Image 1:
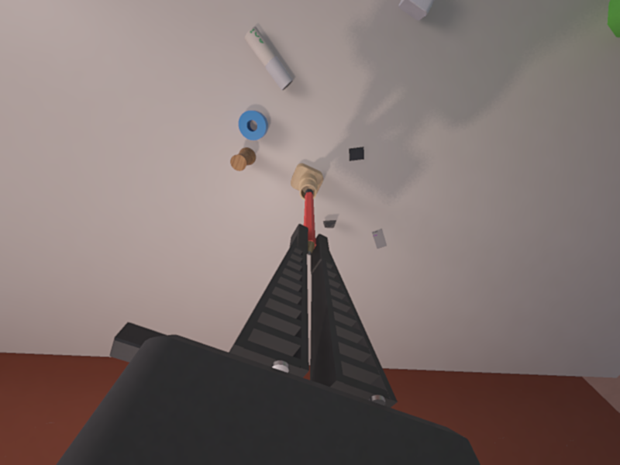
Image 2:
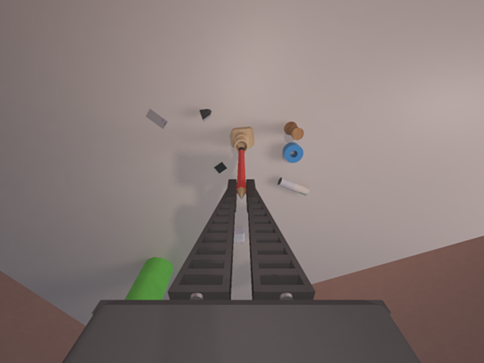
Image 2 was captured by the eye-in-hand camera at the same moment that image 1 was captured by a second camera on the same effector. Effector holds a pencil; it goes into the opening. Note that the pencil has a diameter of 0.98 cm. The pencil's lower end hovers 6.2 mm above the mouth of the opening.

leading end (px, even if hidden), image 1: [309, 192]
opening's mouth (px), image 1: [308, 192]
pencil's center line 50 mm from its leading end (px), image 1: [309, 206]
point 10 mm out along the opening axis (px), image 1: [308, 195]
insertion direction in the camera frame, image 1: [0.00, -0.45, 0.89]
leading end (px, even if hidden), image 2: [241, 149]
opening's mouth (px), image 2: [241, 146]
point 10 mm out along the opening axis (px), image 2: [241, 148]
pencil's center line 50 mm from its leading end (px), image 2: [241, 161]
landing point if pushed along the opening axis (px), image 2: [241, 148]
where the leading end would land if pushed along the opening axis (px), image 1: [309, 190]

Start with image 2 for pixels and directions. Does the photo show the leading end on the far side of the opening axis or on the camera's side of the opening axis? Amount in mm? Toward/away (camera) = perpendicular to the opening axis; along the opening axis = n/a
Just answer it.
far side, 3.0 mm

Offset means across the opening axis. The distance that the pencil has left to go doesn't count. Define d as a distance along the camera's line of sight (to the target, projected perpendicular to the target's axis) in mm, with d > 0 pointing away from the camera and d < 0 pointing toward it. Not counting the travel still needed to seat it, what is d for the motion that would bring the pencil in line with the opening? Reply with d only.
-3.0
